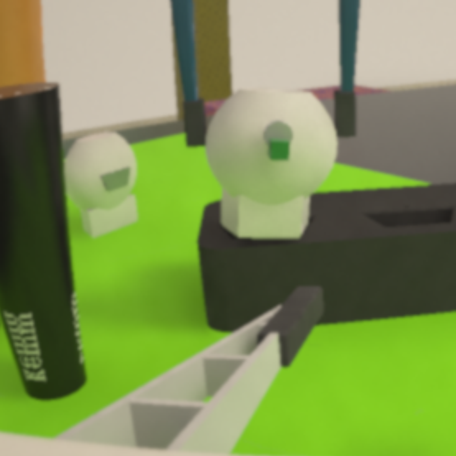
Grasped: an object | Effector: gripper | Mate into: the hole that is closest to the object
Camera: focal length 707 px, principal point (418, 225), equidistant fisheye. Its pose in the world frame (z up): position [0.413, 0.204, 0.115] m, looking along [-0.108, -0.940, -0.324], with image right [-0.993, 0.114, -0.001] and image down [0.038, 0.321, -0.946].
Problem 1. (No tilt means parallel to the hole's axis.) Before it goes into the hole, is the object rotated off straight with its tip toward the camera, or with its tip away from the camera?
It's rotated with its tip toward the camera.

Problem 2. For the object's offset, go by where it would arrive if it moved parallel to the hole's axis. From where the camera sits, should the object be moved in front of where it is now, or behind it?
behind

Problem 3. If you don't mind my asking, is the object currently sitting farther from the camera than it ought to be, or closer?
closer

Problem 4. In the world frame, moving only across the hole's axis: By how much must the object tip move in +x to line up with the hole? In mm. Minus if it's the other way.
1

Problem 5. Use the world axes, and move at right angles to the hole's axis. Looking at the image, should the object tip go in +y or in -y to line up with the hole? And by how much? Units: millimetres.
-y, 11 mm

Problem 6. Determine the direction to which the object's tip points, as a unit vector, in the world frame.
[0.11, 0.06, -0.99]

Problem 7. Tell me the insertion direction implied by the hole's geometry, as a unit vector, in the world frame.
[0.00, 0.00, -1.00]

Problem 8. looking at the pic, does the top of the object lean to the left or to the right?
right

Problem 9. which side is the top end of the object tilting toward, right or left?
right

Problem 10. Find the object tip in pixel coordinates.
(266, 231)

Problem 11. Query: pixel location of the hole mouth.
(266, 227)

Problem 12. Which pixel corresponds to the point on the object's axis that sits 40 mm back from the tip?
(273, 117)

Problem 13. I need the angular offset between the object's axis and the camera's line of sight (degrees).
74.0°

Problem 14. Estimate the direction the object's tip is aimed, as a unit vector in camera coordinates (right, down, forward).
[-0.10, 0.96, 0.25]

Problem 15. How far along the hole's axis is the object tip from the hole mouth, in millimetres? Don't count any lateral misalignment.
2 mm

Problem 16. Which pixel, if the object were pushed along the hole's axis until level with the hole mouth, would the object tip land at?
(267, 237)
